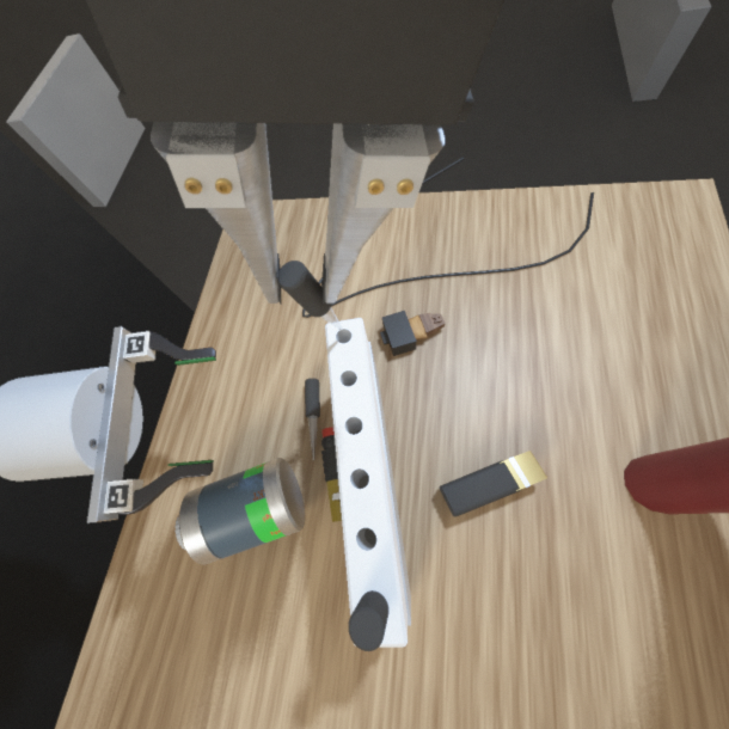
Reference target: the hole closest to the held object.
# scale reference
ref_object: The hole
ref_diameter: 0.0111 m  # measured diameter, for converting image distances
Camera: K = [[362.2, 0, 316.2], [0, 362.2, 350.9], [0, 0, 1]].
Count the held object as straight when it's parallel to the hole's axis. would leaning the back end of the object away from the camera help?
yes
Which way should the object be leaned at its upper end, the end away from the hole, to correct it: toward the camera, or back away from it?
Back away from it
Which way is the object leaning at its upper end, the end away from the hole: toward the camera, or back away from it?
Toward the camera
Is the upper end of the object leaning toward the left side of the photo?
Yes
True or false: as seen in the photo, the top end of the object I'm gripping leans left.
True
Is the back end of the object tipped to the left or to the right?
left
